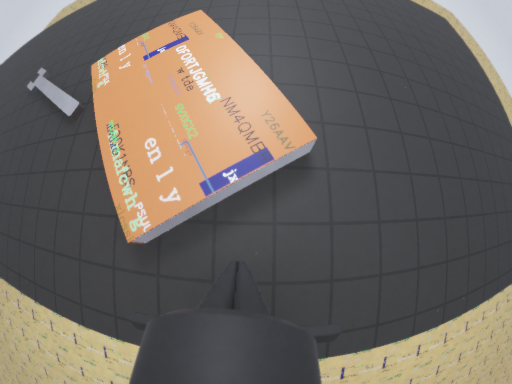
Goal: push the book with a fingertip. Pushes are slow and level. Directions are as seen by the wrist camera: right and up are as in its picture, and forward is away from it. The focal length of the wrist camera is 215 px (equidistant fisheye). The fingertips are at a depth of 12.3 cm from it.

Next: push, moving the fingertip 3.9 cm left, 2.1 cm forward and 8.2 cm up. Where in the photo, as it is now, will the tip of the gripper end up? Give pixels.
(185, 136)

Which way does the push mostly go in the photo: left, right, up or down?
up

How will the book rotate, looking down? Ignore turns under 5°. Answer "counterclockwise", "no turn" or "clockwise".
no turn

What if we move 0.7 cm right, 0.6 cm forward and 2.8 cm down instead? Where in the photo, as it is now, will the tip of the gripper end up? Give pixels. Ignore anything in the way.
(250, 299)

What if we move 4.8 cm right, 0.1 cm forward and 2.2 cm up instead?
(317, 226)

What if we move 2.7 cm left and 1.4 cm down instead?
(196, 283)

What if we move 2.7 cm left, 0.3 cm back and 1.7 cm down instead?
(194, 288)

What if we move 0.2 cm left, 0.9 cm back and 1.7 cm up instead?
(231, 240)
